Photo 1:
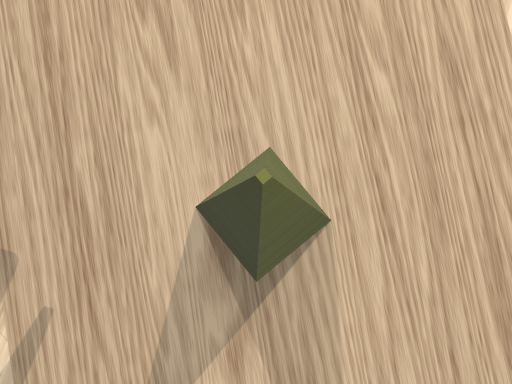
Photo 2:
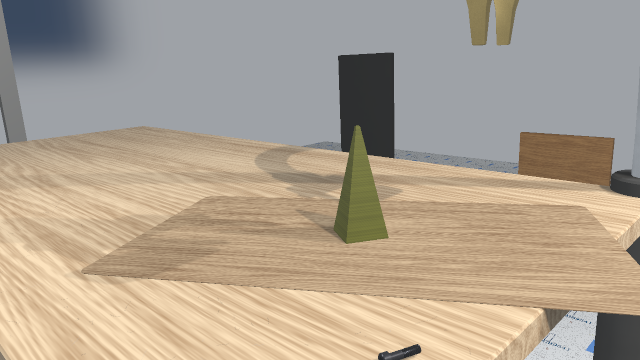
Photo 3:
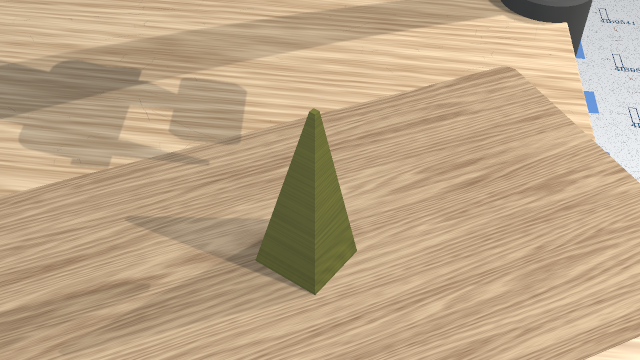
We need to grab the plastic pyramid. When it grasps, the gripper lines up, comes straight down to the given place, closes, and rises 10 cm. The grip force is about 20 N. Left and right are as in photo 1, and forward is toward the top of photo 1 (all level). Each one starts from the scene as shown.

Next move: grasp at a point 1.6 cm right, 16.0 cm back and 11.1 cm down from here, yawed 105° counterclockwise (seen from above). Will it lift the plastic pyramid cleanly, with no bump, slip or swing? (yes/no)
no

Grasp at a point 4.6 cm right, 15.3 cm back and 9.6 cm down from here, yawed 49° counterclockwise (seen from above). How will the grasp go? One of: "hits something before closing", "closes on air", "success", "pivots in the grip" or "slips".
closes on air

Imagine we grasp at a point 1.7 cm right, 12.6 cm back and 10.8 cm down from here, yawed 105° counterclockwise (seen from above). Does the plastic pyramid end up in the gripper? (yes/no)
no

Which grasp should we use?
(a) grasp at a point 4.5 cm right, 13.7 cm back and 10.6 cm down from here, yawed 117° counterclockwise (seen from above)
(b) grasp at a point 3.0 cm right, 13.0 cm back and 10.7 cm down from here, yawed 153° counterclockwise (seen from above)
(b)

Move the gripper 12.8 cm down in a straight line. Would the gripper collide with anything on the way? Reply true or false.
false

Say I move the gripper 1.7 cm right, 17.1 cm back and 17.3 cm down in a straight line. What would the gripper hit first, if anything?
The plastic pyramid
